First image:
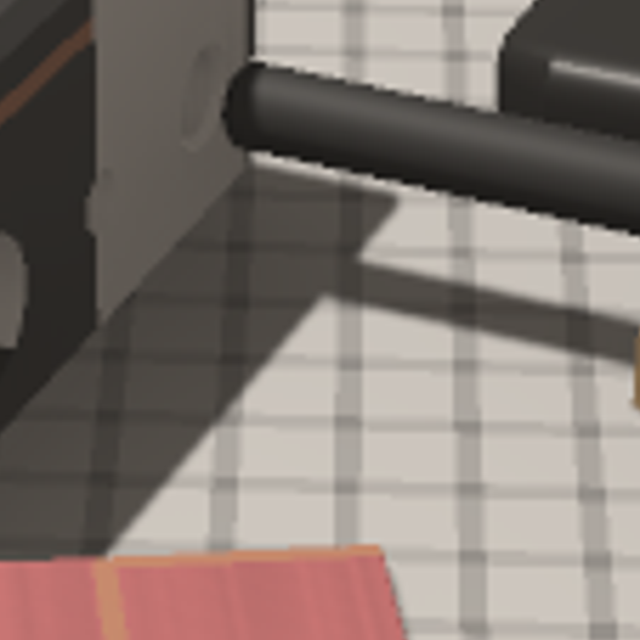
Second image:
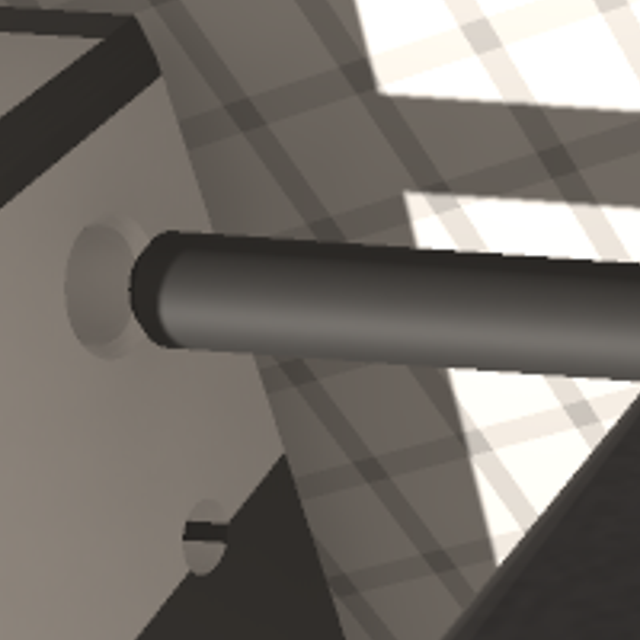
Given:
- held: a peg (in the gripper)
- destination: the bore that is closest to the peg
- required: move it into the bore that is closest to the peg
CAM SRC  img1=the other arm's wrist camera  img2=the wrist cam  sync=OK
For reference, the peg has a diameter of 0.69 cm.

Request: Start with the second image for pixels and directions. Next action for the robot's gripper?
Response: It's lined up and straight, so slide it straight in.
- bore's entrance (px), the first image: (203, 96)
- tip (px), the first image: (234, 102)
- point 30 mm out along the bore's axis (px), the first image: (569, 173)
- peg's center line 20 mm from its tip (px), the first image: (477, 154)
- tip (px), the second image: (155, 288)
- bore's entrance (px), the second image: (113, 286)
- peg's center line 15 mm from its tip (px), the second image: (406, 306)
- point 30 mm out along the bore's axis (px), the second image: (616, 322)
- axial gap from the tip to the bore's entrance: 2.6 mm
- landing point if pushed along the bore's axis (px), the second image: (112, 285)
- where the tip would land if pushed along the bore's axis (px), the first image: (204, 95)
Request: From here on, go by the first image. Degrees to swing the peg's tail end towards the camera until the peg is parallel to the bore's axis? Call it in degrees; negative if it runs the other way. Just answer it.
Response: 0
